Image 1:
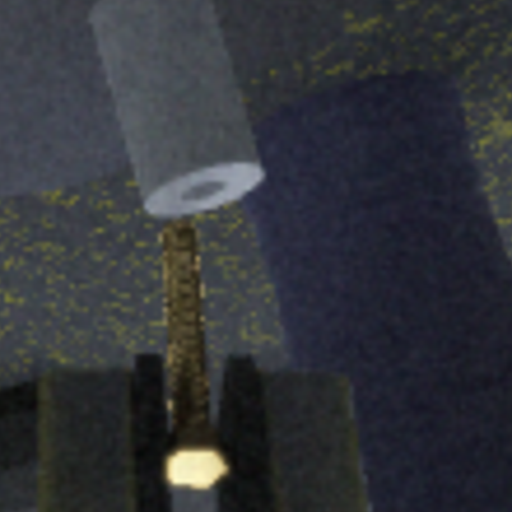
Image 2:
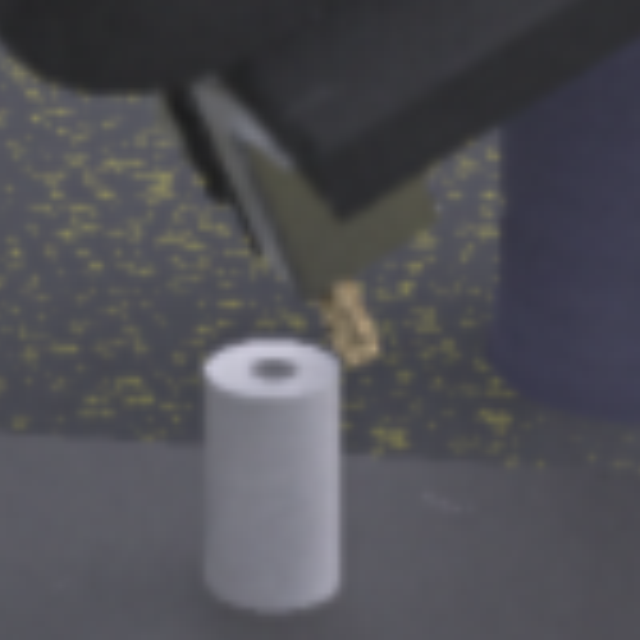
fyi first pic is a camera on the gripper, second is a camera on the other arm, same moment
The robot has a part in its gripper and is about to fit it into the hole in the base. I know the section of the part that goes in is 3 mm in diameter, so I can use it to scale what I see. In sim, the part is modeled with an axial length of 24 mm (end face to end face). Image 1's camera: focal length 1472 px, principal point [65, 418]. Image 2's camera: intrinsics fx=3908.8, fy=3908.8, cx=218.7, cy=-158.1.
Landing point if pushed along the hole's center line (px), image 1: [176, 222]
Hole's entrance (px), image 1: [203, 190]
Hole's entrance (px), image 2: [273, 369]

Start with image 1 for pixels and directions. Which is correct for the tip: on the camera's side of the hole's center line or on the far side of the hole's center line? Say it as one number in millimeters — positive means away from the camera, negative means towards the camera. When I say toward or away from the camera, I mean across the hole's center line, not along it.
+6

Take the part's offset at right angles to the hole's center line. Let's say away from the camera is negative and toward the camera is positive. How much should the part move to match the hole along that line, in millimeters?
+6 mm
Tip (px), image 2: [359, 350]
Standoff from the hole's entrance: 1 mm
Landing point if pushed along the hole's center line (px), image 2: [359, 360]
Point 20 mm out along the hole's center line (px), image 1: [275, 434]
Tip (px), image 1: [179, 231]

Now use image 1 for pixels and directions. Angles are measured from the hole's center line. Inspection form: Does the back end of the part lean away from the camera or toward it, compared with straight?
The back end leans 29° toward the camera.

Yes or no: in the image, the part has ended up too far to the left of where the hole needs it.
Yes

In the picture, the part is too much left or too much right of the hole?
Too much left
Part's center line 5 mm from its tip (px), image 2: [340, 305]

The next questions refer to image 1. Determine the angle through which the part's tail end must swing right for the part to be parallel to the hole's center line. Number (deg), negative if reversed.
+8
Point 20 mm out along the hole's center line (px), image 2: [274, 104]
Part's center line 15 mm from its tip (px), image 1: [188, 371]

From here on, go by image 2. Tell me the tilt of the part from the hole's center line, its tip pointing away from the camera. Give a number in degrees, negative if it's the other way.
+26

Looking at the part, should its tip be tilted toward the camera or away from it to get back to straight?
toward
